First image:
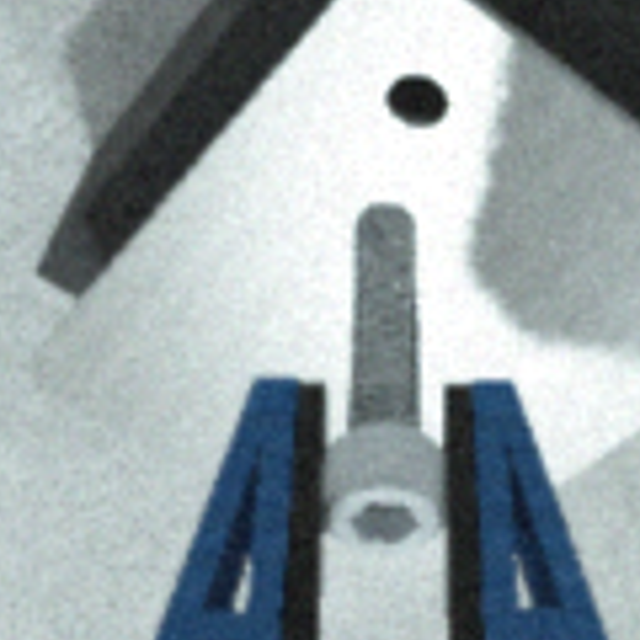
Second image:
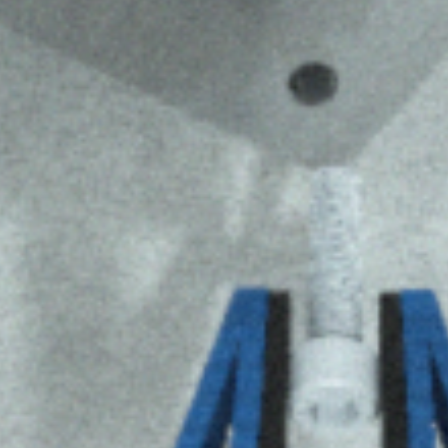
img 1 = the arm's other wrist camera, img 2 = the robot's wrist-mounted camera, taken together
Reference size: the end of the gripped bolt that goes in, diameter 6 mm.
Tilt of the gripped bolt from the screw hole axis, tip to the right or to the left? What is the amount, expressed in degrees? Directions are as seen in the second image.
8.2° right
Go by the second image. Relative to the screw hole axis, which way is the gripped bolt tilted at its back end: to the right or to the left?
Left
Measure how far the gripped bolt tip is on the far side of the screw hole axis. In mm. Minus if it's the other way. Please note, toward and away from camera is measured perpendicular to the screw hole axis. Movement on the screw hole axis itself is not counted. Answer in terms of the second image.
0.3
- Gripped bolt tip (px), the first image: (386, 223)
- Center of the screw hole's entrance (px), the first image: (417, 101)
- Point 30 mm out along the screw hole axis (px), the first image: (370, 305)
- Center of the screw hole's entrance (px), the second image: (312, 84)
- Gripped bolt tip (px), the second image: (335, 183)
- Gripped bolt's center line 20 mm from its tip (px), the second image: (334, 307)
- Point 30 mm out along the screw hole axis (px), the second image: (347, 244)
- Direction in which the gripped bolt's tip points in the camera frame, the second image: [-0.05, -0.73, 0.68]
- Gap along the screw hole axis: 19.4 mm
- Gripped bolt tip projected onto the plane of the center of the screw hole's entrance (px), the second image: (314, 86)
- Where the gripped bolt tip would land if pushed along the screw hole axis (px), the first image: (415, 99)
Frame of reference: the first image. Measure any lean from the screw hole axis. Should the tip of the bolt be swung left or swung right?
It should be swung right.
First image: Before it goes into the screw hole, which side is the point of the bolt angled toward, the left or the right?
It's angled toward the left.
